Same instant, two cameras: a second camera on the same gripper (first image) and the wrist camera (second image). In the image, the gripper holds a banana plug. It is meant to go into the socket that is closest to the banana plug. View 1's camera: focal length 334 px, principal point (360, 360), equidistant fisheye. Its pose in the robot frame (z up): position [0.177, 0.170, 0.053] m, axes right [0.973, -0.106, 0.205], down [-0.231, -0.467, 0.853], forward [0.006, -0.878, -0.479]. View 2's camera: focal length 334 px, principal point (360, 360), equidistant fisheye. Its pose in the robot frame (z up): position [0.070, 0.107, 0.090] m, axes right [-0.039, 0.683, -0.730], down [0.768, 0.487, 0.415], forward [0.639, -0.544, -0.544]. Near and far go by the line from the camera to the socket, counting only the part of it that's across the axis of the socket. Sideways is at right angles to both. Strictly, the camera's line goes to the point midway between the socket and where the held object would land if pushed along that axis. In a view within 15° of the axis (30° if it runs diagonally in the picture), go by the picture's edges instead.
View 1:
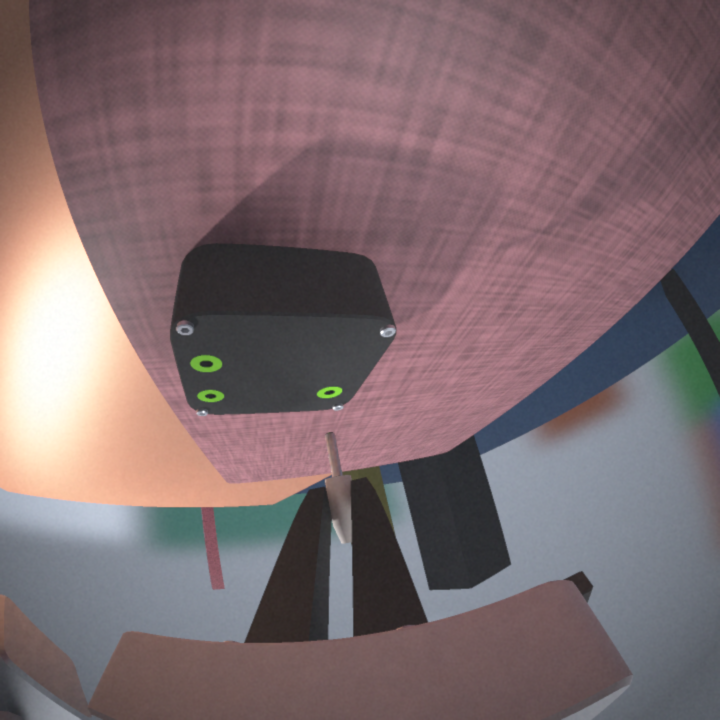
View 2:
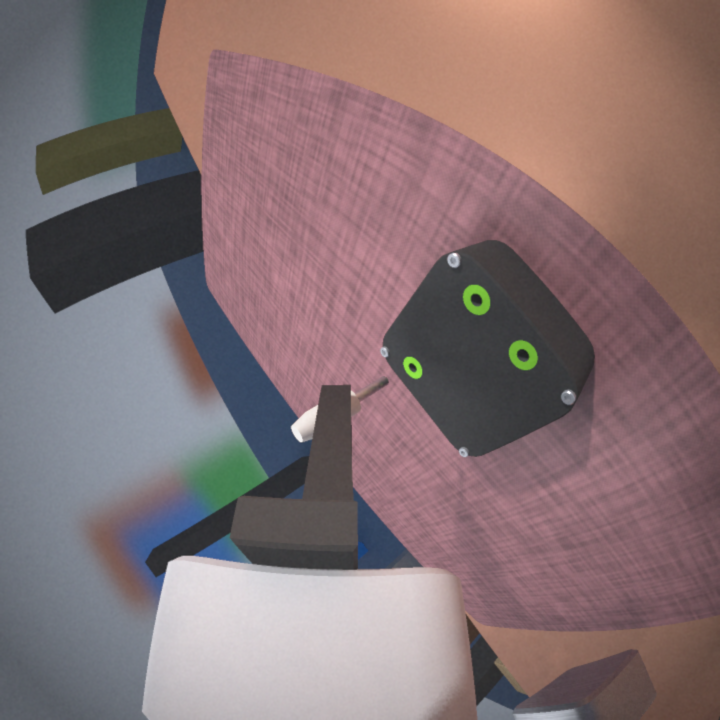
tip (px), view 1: (329, 433)
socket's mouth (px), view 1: (329, 392)
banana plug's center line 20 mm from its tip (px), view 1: (338, 483)
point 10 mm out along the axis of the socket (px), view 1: (333, 415)
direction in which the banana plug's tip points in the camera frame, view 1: [-0.20, -0.86, 0.46]
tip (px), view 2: (386, 379)
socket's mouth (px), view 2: (412, 367)
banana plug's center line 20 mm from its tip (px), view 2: (347, 403)
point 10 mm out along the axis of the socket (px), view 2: (397, 378)
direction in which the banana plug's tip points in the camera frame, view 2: [0.74, -0.40, 0.54]
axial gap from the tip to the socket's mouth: 1.68 cm
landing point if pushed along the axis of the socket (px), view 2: (413, 362)
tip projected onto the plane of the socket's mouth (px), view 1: (322, 394)
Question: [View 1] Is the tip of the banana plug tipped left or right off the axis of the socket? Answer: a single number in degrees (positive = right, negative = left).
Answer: 1
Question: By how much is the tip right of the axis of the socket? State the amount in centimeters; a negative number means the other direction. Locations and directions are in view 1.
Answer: -0.29
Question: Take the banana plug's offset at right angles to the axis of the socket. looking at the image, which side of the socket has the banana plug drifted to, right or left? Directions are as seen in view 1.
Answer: left
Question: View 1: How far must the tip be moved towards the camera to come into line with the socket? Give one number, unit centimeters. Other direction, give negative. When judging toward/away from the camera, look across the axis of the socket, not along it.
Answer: 0.07
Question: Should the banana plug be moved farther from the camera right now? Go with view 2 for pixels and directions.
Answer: Yes
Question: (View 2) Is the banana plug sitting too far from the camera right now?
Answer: No
